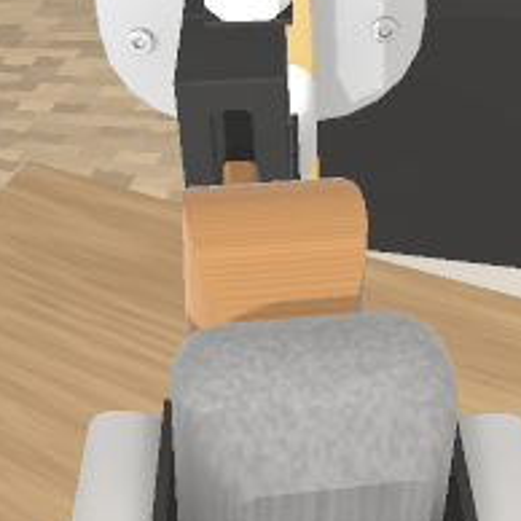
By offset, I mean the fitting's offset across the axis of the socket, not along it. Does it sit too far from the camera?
No.
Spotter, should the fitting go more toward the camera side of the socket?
No
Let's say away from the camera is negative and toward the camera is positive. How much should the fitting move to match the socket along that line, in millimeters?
-2.4 mm
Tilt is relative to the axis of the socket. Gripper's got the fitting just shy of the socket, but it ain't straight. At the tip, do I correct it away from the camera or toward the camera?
Toward
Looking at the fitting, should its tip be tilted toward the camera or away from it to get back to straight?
toward
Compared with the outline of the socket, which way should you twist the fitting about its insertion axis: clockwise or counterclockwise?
Twist it counterclockwise.
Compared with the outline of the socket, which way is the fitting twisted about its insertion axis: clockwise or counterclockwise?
It's twisted clockwise.
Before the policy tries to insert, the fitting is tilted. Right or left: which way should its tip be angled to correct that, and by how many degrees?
Right, 8.2 degrees
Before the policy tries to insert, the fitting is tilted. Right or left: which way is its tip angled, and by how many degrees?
Left, 8.2 degrees
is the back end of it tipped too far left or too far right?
right
